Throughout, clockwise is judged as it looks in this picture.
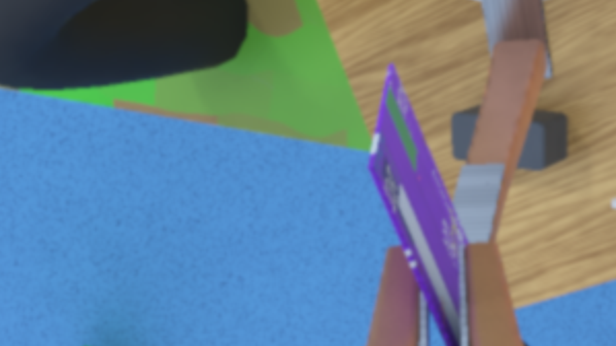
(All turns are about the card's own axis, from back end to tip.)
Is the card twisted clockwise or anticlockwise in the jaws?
Anticlockwise

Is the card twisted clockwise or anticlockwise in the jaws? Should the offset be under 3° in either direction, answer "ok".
Anticlockwise
